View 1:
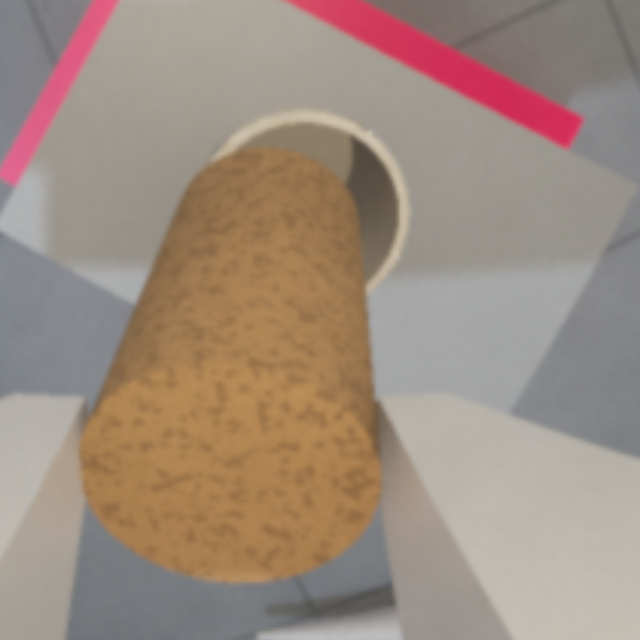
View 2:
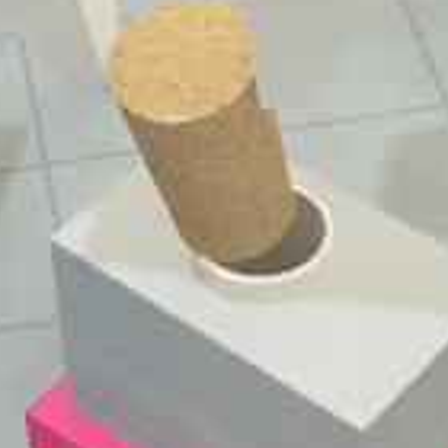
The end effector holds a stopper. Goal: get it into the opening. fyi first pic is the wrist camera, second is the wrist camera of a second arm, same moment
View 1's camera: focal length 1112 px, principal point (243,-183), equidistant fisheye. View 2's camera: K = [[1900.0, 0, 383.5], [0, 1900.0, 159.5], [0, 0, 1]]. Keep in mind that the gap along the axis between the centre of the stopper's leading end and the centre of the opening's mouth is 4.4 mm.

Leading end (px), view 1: (267,229)
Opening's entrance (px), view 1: (302,217)
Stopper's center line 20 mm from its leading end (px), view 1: (253,320)
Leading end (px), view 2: (235,210)
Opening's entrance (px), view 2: (260,228)
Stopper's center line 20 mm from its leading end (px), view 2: (213,147)
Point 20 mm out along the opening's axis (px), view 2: (259,147)
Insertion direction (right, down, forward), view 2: [-0.03, 0.73, 0.68]
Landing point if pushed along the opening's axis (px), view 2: (235,227)
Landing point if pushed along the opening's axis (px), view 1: (265,221)
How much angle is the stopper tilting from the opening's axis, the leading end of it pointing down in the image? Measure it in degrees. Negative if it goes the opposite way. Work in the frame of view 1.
-14
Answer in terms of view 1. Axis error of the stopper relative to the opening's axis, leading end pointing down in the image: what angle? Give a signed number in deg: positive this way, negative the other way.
-14
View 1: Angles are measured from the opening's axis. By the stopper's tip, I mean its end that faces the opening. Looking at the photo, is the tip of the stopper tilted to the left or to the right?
To the right.
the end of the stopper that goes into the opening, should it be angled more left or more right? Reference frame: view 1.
left
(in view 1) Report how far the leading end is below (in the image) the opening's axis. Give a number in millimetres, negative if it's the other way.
0
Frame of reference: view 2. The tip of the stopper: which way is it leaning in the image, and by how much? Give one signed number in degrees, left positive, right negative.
-10°
